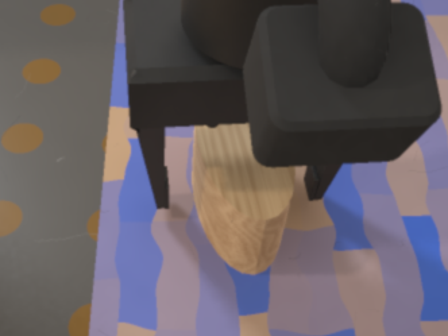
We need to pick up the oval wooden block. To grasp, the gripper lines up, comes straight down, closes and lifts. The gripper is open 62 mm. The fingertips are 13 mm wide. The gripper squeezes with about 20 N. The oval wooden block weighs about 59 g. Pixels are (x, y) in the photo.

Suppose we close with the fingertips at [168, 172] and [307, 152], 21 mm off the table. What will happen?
It's held firmly, and lifts cleanly.
